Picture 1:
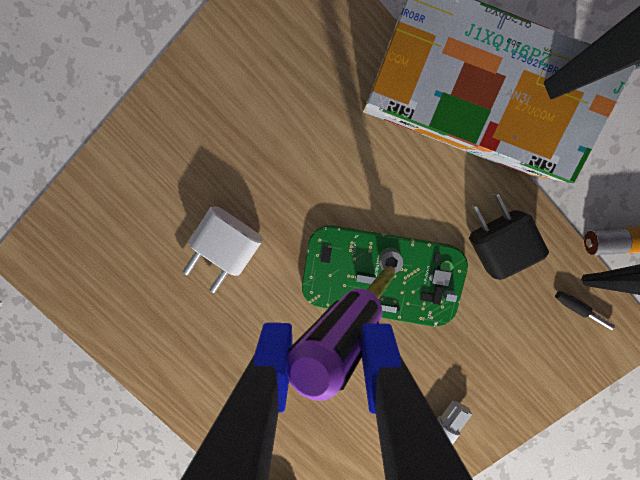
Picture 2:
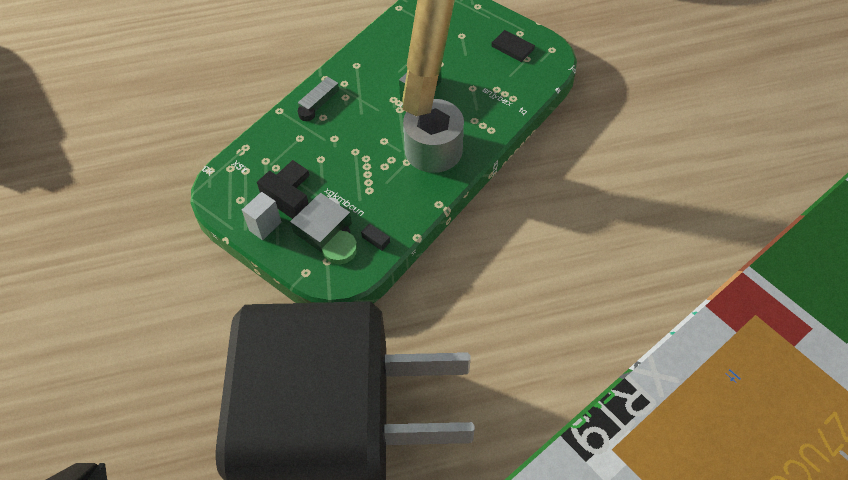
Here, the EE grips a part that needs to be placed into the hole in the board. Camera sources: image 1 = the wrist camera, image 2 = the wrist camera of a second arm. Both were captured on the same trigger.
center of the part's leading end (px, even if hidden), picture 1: [389, 271]
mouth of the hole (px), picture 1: [391, 262]
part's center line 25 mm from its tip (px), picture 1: [380, 283]
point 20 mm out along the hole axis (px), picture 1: [395, 273]
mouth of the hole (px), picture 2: [433, 121]
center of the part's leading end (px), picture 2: [416, 108]
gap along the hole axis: 1 mm
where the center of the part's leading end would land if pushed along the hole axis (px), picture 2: [416, 111]
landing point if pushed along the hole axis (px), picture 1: [389, 270]

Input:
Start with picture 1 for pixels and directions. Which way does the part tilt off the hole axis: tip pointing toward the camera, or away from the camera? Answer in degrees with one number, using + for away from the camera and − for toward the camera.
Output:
8

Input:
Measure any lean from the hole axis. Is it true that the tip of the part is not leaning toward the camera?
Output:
Yes

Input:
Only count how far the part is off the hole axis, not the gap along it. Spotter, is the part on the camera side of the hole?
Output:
No

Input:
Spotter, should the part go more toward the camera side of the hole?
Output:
Yes

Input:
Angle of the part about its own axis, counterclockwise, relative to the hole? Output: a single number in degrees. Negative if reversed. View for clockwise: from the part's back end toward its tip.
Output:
9

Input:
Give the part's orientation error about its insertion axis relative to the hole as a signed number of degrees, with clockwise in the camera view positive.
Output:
-9°
